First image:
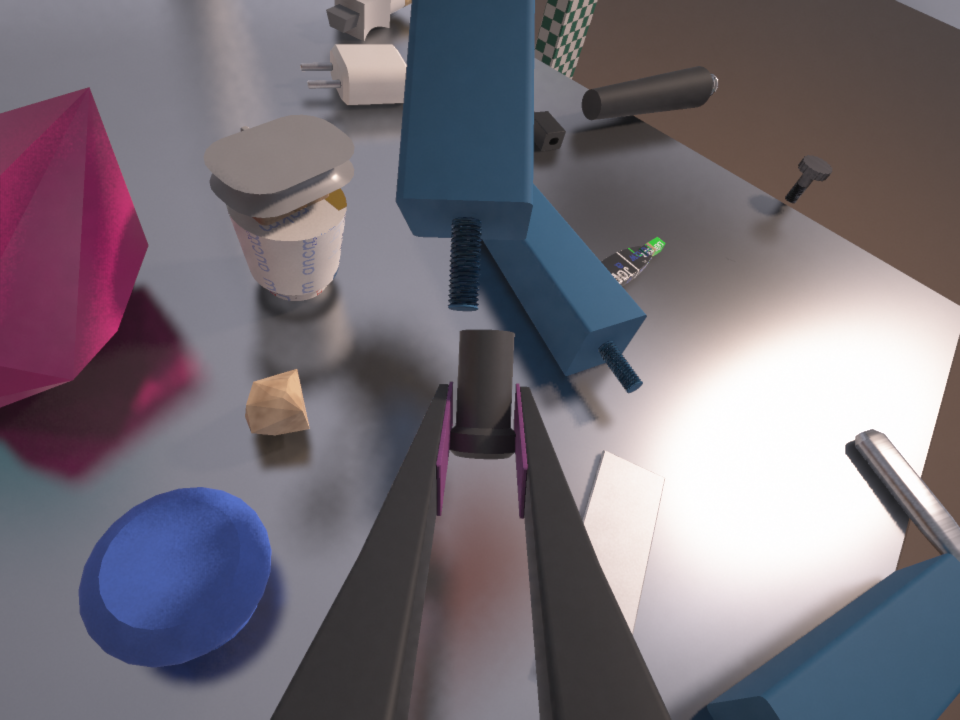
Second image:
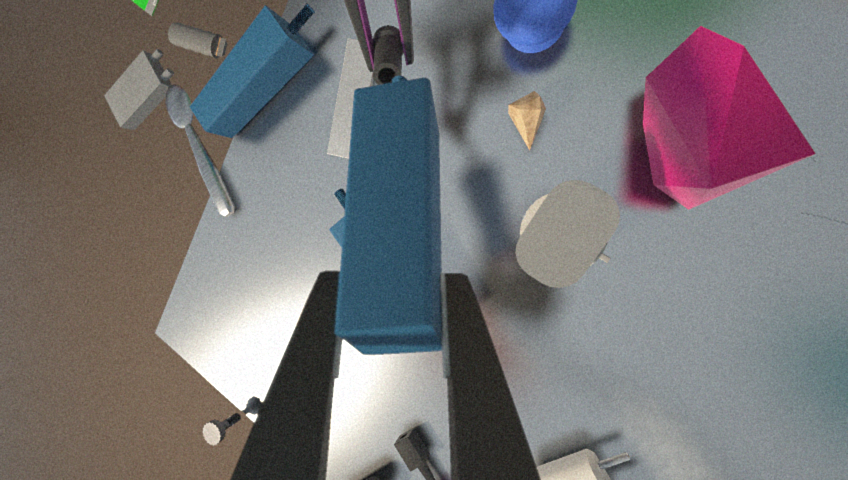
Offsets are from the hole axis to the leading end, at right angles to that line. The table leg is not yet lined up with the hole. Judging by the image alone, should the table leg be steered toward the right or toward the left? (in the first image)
Toward the right

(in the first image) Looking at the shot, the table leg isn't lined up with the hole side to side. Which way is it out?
Left

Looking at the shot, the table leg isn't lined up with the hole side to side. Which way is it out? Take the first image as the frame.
Left

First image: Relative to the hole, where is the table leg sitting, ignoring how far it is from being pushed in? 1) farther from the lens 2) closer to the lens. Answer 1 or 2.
1
